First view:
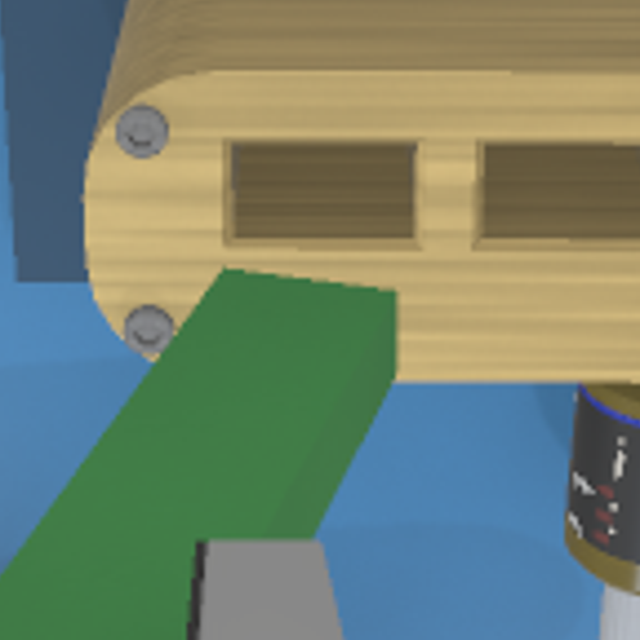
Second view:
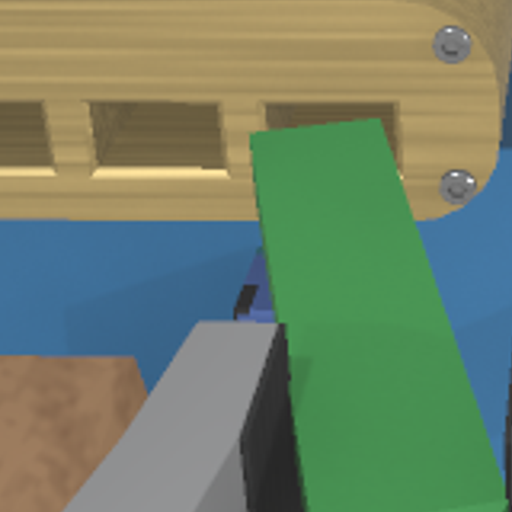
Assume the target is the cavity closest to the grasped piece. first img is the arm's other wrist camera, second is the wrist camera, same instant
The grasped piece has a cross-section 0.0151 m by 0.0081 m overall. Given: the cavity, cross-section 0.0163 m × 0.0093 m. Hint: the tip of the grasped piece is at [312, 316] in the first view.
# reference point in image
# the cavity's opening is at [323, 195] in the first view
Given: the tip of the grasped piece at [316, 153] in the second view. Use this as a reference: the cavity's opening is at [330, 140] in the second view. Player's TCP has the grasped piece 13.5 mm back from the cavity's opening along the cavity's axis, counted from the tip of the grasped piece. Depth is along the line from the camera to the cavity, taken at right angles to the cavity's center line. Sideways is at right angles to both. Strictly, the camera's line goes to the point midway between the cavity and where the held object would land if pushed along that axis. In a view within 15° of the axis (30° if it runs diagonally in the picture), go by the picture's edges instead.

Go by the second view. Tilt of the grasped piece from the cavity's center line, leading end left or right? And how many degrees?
14° left
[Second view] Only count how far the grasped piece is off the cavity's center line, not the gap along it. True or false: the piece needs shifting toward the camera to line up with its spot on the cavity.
False
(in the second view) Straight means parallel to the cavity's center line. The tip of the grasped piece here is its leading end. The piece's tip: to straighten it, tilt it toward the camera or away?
Toward, by 7°.
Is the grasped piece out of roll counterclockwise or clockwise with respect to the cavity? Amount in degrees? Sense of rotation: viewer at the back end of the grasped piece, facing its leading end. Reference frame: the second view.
0°
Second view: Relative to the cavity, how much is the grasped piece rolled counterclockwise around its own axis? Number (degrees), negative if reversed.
0
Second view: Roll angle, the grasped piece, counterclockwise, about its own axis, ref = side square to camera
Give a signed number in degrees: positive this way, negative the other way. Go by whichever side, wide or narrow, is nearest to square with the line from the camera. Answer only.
-8
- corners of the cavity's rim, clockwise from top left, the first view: [231, 146], [417, 147], [414, 242], [232, 241]
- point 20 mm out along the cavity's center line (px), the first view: [323, 297]
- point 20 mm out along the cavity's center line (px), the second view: [302, 219]
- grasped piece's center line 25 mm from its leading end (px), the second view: [342, 258]
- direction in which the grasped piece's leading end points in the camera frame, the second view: [-0.25, -0.39, 0.89]
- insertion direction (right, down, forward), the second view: [0.02, -0.42, 0.91]
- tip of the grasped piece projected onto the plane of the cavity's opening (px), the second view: [334, 103]
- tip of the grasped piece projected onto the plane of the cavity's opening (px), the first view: [313, 247]
